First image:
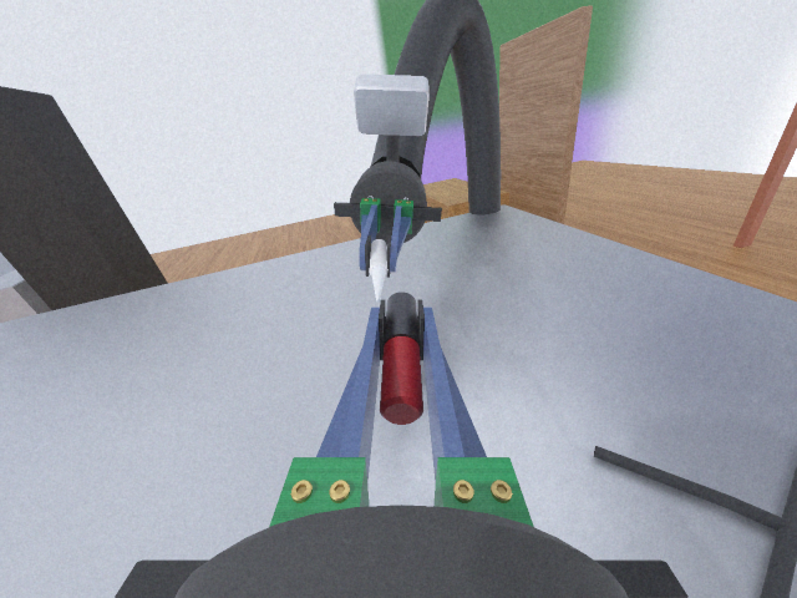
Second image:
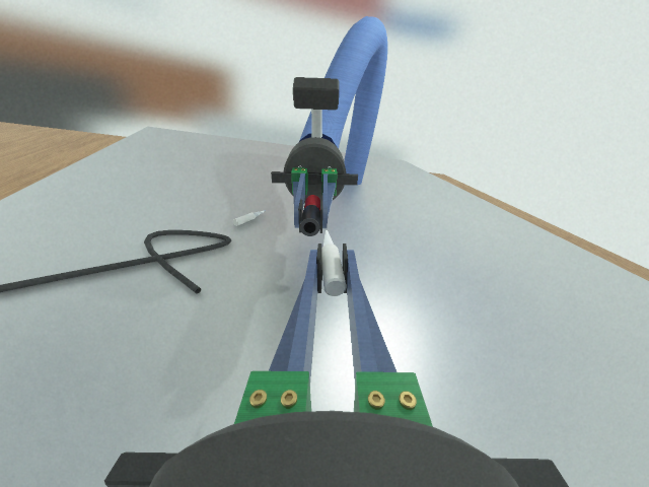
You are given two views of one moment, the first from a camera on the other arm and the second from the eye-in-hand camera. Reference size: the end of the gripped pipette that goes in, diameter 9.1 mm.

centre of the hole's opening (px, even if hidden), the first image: (401, 303)
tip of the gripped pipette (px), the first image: (377, 301)
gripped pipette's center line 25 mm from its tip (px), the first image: (378, 278)
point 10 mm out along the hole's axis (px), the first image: (401, 293)
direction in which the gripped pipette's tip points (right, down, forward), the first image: [0.05, 0.57, -0.82]
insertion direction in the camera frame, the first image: [0.00, 0.57, -0.82]
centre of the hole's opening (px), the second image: (309, 227)
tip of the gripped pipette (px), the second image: (326, 231)
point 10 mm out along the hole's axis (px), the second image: (309, 232)
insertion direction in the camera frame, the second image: [-0.01, -0.45, 0.89]
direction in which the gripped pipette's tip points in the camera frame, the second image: [-0.07, -0.45, 0.89]
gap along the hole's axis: 3.9 mm
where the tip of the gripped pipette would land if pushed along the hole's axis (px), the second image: (326, 229)
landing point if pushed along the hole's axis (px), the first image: (377, 305)
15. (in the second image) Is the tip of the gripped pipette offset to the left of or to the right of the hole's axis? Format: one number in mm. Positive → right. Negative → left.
13.2
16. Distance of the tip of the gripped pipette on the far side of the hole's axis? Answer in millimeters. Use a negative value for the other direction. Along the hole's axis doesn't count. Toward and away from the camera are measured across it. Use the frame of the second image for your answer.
0.5
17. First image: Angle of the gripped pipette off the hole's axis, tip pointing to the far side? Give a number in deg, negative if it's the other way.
0
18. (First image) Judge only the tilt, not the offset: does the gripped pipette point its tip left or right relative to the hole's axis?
right
